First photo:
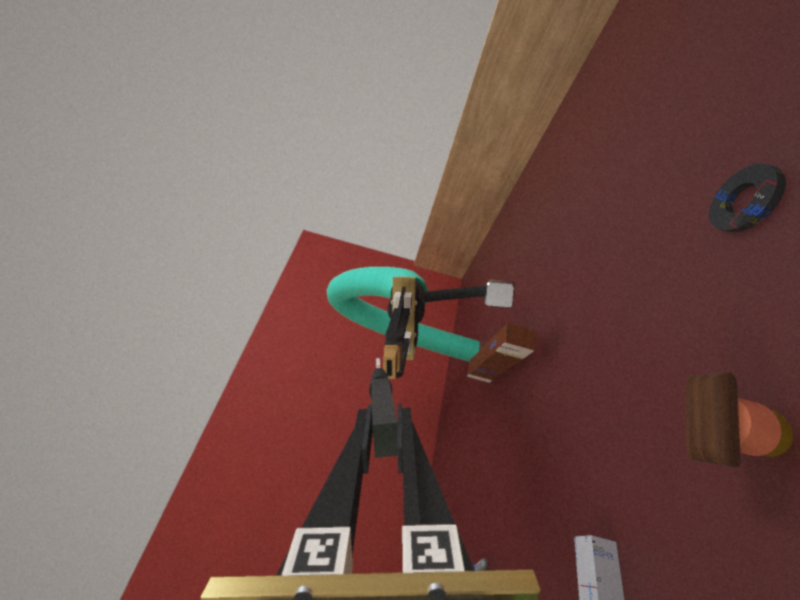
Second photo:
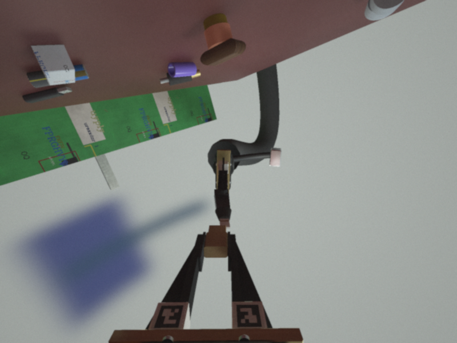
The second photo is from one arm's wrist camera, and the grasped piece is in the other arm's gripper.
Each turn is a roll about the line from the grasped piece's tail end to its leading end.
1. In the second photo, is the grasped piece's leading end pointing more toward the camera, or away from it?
toward
